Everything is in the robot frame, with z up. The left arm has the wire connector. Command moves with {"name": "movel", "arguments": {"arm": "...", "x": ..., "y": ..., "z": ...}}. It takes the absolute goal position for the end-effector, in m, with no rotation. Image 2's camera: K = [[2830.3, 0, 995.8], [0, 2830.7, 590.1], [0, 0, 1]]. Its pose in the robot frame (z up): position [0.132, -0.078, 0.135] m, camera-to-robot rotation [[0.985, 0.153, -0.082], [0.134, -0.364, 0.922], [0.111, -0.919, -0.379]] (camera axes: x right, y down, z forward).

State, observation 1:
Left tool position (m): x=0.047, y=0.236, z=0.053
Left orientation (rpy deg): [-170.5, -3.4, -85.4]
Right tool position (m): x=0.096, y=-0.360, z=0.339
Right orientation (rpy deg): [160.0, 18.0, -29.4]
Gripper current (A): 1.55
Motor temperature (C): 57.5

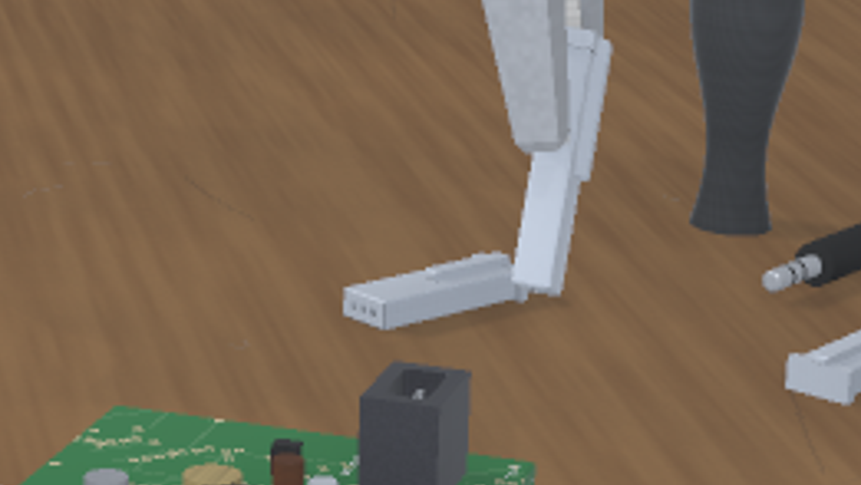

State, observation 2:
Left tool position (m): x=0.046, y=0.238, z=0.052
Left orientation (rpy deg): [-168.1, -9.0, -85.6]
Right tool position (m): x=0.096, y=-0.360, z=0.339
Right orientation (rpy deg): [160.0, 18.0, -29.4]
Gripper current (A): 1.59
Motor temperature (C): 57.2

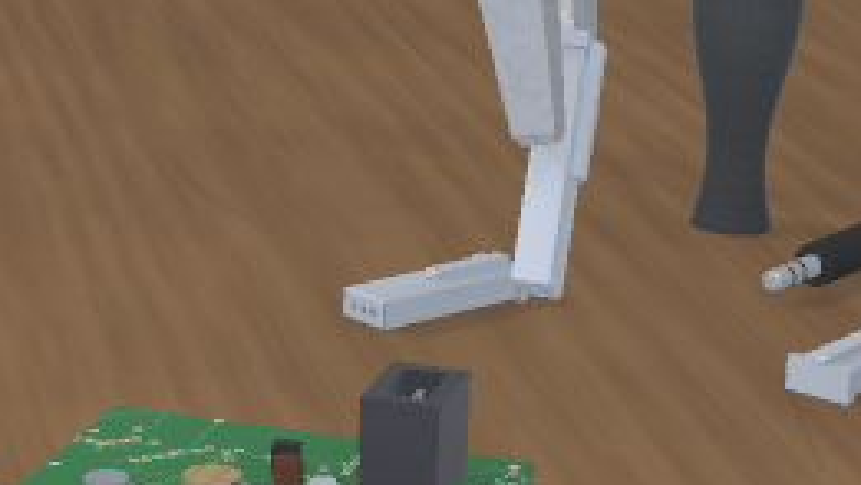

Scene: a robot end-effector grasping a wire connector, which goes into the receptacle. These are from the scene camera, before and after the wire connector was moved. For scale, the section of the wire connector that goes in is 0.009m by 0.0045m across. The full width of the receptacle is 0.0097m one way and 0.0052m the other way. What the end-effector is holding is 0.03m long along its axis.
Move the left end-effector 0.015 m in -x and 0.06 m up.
{"name": "movel", "arguments": {"arm": "left", "x": 0.031, "y": 0.238, "z": 0.112}}

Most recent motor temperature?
57.2 C
